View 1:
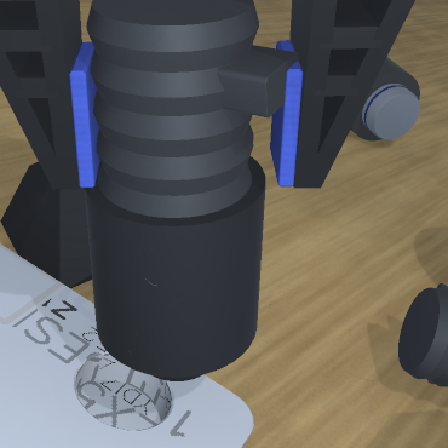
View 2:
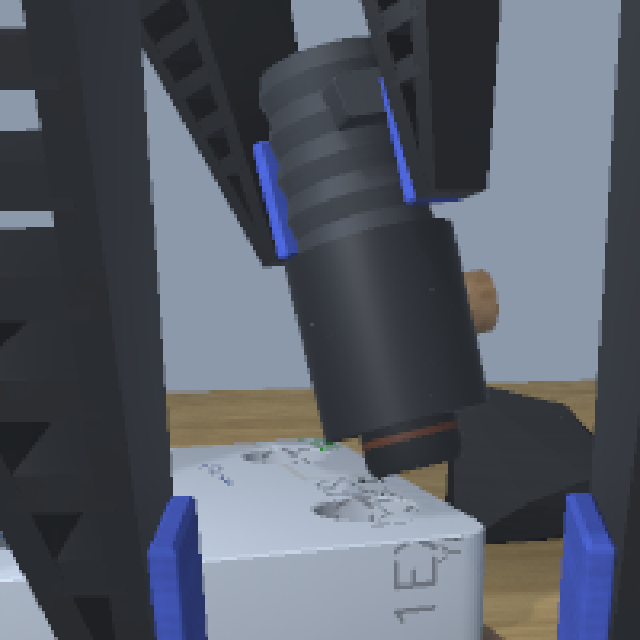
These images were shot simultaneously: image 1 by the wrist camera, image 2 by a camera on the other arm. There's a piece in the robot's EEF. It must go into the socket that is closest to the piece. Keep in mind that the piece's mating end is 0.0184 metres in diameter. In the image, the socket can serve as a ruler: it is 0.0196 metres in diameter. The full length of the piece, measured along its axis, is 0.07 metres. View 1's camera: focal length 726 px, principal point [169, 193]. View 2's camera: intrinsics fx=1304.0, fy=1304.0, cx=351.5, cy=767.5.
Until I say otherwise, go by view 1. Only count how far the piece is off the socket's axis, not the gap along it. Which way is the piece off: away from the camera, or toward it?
away

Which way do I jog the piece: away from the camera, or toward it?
toward

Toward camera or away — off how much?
6.9 mm away from the camera.

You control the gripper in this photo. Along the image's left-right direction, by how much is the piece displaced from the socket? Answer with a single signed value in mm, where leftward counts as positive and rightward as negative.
-7.1 mm

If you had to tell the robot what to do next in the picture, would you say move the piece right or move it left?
I'd say move it left.

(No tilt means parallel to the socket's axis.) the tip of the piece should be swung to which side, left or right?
left

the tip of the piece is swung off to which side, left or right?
right

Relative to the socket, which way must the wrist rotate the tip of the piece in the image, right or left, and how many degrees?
Left, 17 degrees
